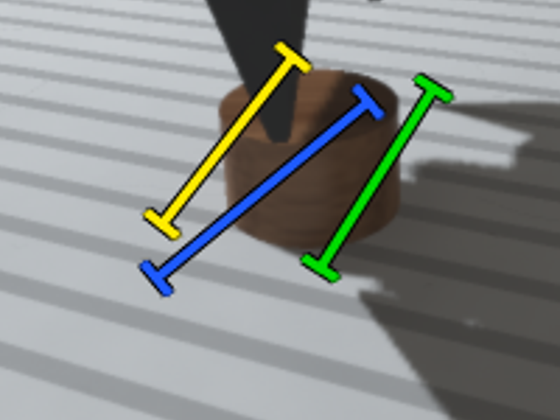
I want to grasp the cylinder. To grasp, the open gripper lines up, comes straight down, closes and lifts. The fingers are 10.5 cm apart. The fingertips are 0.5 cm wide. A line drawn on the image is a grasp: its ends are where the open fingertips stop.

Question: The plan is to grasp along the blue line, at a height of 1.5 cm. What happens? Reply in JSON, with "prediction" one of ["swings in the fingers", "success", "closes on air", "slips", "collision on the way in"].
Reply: {"prediction": "success"}
